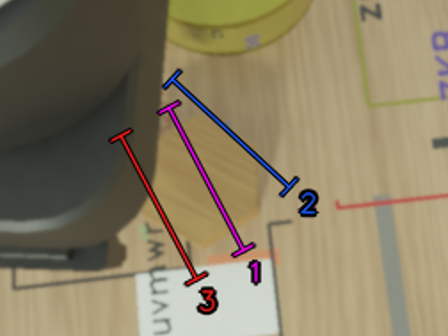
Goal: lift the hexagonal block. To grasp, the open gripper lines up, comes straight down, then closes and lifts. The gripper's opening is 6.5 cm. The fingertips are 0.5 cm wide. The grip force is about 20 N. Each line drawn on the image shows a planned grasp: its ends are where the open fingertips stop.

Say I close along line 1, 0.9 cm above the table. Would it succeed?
Yes.
